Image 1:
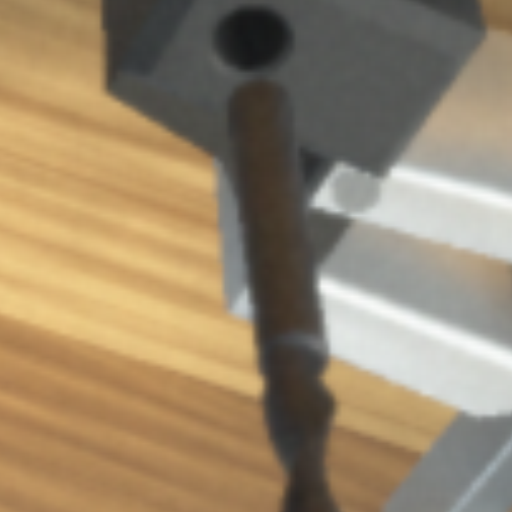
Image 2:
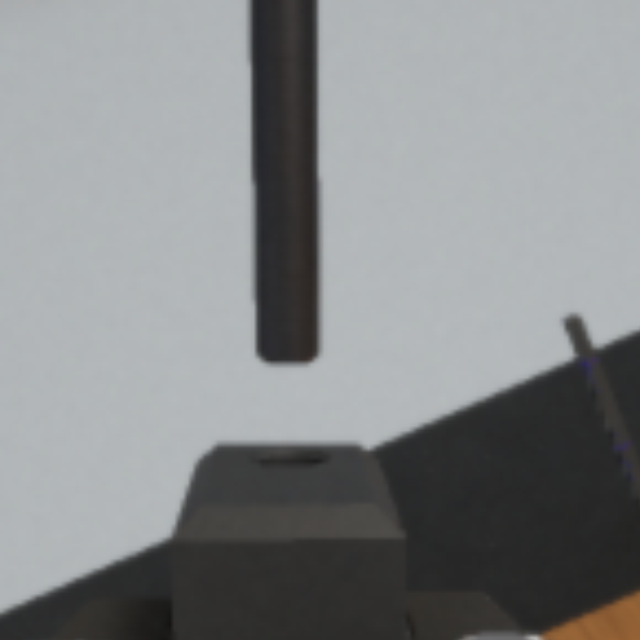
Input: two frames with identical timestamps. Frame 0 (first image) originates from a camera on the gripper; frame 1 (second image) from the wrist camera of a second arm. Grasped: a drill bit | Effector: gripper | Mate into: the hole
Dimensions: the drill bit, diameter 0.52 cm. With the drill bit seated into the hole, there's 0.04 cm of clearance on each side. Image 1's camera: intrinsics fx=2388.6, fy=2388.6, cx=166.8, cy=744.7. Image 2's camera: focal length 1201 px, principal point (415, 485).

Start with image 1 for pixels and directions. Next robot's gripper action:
It's lined up and straight, so slide it straight in.
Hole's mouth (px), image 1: (250, 43)
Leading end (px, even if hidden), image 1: (258, 103)
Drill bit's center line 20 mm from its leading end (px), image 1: (280, 268)
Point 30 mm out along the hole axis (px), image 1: (283, 285)
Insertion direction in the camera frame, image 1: [-0.06, -0.77, 0.63]
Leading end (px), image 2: (288, 361)
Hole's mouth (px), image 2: (289, 457)
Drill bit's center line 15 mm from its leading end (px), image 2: (285, 171)
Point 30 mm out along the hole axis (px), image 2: (284, 78)
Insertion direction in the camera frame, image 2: [-0.01, 0.97, 0.23]
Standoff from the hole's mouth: 8.0 mm
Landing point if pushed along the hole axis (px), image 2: (289, 457)
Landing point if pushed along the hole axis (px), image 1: (250, 43)
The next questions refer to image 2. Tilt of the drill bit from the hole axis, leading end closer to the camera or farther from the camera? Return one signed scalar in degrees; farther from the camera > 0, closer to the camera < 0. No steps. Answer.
0.0
